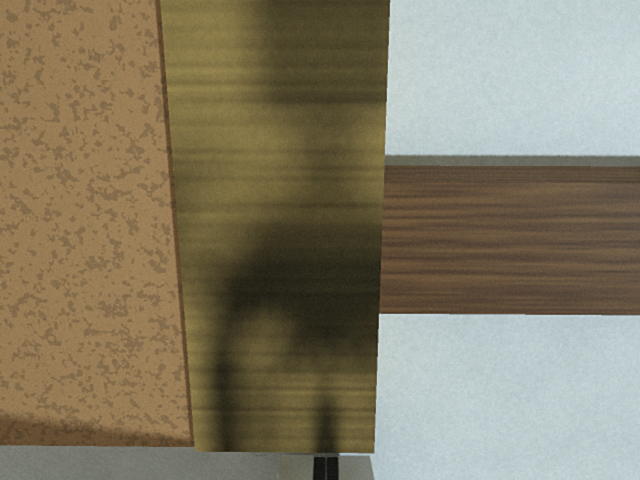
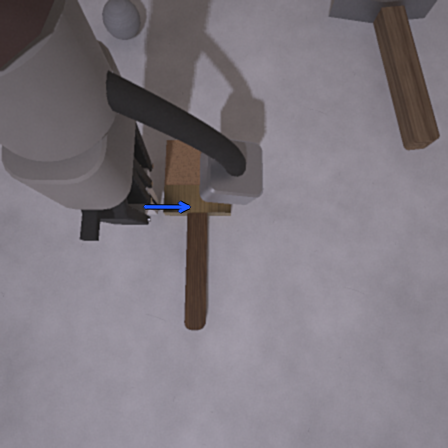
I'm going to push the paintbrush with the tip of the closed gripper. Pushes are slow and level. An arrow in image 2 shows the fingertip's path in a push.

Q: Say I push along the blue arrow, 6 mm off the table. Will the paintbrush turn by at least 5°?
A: No.
